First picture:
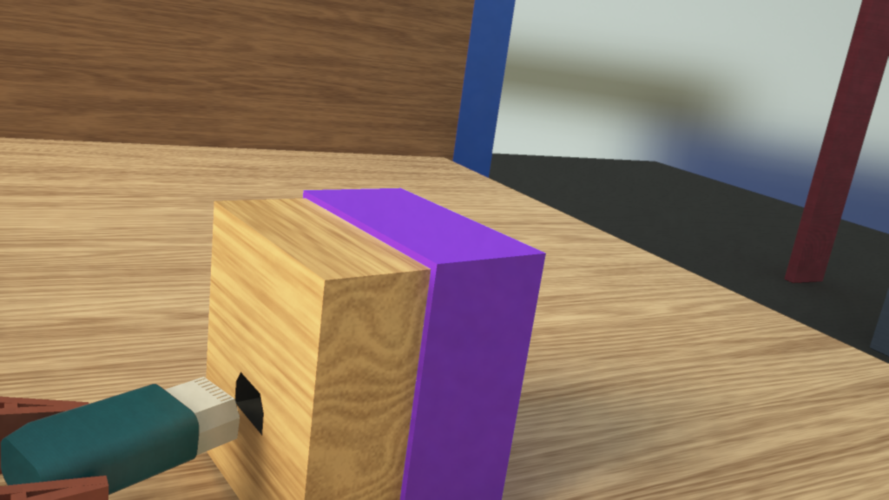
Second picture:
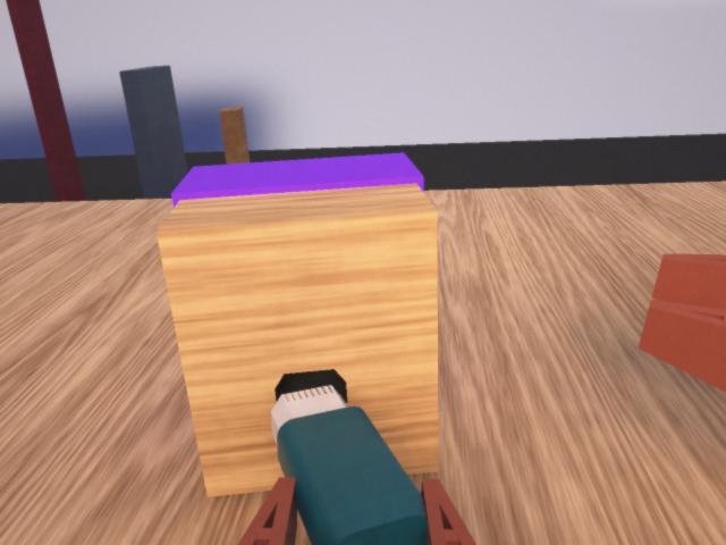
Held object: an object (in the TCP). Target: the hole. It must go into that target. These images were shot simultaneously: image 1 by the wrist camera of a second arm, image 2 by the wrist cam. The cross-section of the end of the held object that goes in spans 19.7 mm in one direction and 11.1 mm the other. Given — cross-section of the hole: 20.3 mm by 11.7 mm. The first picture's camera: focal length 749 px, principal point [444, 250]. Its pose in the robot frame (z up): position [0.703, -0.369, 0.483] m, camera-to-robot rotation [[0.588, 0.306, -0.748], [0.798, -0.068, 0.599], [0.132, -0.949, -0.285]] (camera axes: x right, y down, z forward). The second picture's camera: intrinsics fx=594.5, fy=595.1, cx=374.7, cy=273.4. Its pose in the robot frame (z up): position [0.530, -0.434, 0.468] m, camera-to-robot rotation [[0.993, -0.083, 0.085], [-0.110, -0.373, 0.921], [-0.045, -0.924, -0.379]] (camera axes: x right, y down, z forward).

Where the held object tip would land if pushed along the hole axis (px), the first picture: [247, 398]
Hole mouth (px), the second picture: [310, 389]
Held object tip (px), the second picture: [307, 407]
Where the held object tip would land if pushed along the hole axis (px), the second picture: [306, 389]
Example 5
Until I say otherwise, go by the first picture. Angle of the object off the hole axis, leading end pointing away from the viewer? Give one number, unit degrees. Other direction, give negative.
14
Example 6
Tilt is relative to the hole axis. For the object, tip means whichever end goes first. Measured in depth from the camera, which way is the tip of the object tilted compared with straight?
Away from the camera
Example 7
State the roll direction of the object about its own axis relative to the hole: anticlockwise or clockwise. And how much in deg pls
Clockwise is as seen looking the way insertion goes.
Clockwise, 4 deg
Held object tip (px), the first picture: [217, 404]
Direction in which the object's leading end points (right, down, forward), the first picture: [0.61, -0.15, 0.78]
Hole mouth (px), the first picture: [249, 400]
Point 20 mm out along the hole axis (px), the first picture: [178, 414]
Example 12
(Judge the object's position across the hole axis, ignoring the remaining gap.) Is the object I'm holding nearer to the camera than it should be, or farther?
It's farther than it should be.
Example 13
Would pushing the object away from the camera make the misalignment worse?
Yes
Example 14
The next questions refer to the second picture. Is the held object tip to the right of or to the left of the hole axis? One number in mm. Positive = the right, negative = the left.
-1
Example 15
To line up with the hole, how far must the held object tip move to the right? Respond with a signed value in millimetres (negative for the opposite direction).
1
